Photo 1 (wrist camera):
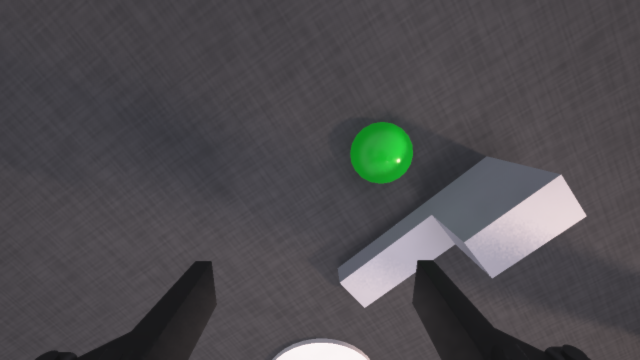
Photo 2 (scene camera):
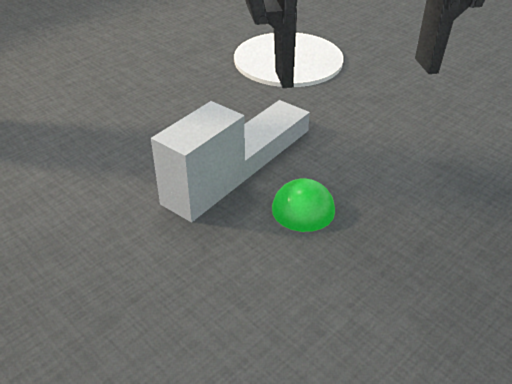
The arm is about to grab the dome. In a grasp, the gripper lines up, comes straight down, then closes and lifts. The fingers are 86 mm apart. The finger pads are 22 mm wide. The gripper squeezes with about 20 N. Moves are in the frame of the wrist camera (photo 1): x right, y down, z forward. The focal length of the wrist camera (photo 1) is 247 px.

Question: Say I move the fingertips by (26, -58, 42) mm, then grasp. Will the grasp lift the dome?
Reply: No.

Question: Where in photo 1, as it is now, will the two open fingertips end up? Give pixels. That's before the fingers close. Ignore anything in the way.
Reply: (287, 156) and (430, 156)

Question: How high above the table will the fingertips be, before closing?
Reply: 13 mm
